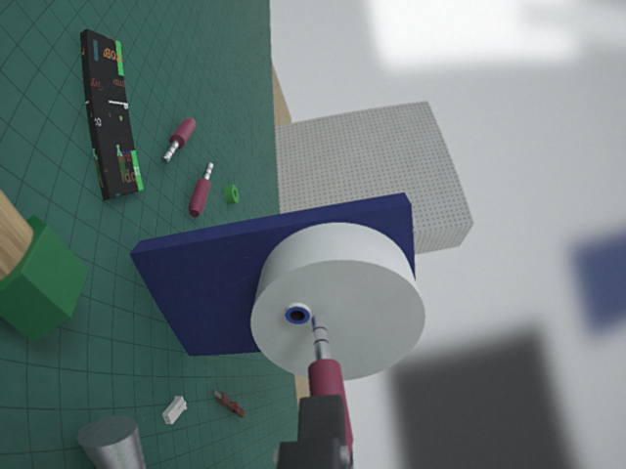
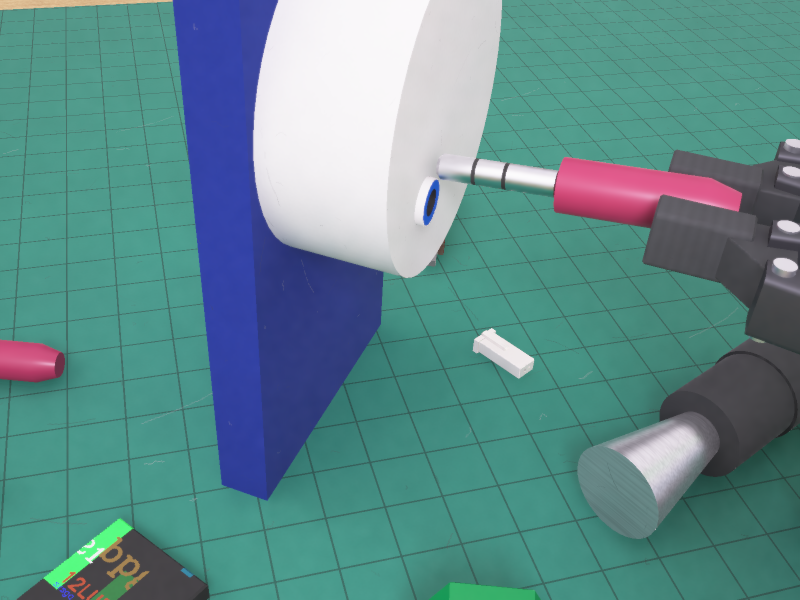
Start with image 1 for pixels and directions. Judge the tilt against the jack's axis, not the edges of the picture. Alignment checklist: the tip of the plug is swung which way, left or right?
left
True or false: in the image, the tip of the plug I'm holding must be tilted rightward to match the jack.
True
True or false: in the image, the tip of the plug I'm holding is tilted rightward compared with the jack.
False
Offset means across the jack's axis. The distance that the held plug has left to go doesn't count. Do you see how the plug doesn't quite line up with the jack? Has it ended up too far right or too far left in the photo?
It's ended up too far right.
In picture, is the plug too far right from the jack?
Yes
